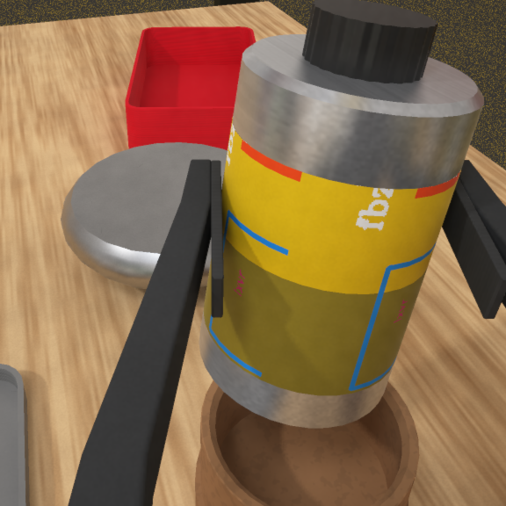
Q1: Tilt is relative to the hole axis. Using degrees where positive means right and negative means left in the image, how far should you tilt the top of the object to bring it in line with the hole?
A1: -6°
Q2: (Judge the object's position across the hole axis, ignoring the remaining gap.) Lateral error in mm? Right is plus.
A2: -7.5 mm
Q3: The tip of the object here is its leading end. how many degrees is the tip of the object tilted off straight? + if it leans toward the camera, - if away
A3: +7°
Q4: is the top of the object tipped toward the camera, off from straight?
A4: no
